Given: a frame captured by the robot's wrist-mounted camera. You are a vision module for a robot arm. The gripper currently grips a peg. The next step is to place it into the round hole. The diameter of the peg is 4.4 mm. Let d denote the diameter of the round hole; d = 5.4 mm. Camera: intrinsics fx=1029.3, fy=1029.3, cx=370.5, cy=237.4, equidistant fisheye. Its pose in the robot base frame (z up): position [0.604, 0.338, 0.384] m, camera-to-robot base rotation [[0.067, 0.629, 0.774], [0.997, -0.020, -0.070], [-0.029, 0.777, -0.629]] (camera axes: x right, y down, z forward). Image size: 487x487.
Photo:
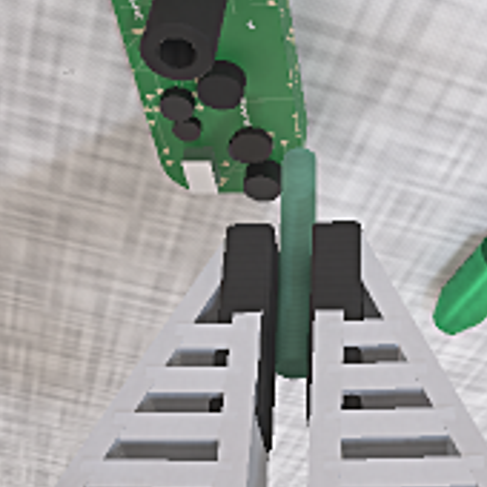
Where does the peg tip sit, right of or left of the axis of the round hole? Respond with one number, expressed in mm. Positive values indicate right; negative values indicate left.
18.5
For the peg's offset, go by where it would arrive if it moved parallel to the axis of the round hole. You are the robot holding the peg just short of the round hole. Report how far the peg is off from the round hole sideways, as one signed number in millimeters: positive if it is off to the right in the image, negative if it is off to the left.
+18.5 mm
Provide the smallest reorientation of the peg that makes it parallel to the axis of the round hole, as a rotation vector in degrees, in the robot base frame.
[3, -1, 0]
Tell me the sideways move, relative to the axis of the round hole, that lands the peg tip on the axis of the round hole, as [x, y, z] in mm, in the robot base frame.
[-9.6, -16.5, 0.0]
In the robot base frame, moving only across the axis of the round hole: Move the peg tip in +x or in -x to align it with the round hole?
-x
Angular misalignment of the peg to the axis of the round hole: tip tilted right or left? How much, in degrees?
Left, 3°
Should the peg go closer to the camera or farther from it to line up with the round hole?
Closer
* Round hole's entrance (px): [176, 54]
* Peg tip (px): [299, 159]
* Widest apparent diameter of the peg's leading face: 34 px
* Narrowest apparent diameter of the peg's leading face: 23 px
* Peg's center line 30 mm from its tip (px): [294, 356]
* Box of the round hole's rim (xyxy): [157, 39, 196, 69]
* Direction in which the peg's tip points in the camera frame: [-0.02, -0.79, 0.61]
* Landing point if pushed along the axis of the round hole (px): [305, 101]
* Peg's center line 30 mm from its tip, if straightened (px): [280, 353]
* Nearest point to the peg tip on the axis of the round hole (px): [162, 111]
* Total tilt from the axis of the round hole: 3°
